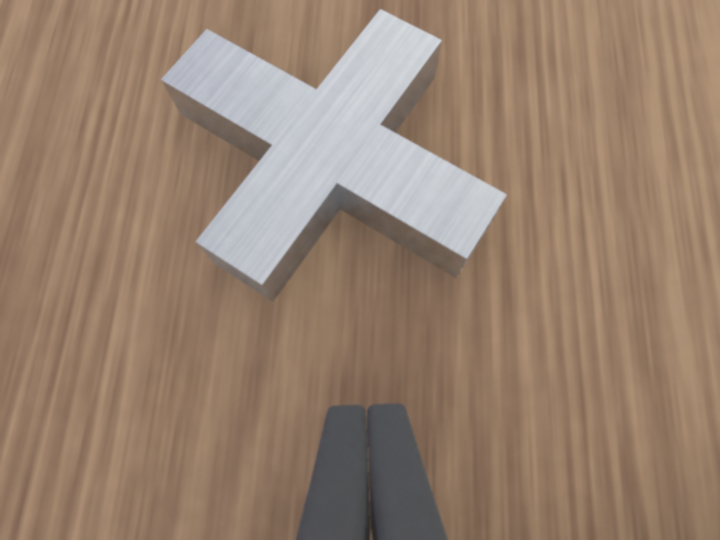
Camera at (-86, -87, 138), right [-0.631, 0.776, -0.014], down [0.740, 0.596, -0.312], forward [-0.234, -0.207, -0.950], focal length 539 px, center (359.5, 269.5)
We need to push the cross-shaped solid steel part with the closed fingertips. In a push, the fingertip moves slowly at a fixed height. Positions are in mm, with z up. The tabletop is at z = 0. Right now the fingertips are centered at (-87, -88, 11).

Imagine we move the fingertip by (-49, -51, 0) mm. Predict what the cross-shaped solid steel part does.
It slides along with almost no turn.
